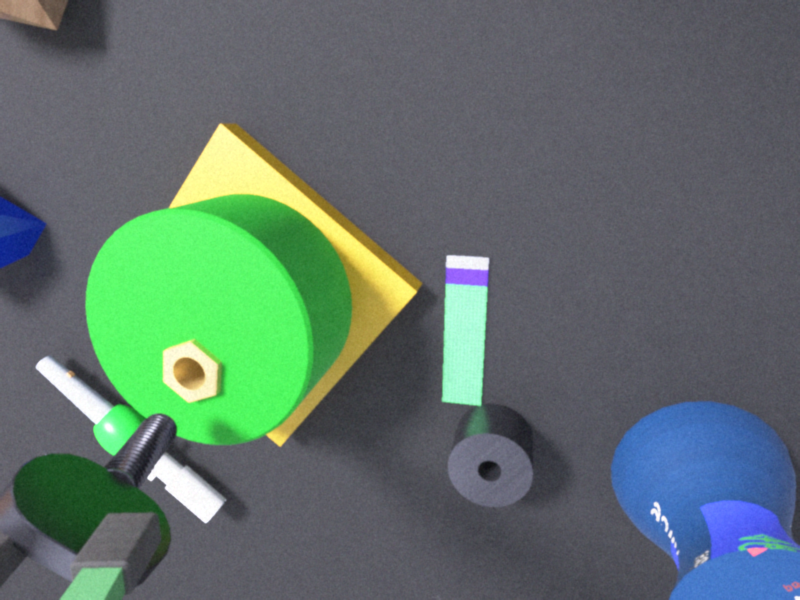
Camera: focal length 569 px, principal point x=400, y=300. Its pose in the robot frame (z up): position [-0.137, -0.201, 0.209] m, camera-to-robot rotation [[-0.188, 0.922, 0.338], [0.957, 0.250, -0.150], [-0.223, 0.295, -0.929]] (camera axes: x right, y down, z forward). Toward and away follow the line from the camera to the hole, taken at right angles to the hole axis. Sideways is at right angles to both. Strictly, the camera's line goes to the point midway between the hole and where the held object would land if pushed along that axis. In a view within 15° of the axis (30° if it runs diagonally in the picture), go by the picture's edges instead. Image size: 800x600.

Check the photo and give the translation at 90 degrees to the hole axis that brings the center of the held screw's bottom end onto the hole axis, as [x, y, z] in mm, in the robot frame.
[-11.9, 0.5, 0.0]
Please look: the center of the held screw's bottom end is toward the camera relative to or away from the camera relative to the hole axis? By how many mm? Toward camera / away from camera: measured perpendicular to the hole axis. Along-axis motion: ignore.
Away, 9.4 mm
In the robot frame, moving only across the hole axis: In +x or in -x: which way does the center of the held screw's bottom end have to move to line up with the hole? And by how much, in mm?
-x, 11.9 mm
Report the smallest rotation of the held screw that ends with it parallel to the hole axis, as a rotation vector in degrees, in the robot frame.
[14, 6, 0]
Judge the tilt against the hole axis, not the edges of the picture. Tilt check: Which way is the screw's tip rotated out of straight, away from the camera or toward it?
The tip is rotated 14° away from the camera.
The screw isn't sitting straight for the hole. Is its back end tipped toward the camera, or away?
Toward
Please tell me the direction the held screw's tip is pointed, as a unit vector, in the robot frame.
[0.10, -0.25, -0.96]
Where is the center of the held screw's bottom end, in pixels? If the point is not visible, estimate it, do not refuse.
x=160, y=427
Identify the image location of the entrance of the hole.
x=189, y=373
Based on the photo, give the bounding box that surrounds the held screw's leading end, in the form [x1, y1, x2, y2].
[143, 412, 177, 443]
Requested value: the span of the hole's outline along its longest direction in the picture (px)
37 px
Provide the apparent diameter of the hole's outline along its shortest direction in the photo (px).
29 px
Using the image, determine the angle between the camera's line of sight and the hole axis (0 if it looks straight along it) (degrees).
41 deg
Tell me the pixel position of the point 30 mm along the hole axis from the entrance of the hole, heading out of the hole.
x=120, y=423
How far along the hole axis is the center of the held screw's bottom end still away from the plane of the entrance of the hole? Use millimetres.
12.2 mm
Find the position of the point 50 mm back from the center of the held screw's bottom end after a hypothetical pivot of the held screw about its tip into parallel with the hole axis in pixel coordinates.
x=9, y=552
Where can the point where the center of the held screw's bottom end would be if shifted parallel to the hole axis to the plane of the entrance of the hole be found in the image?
x=185, y=407
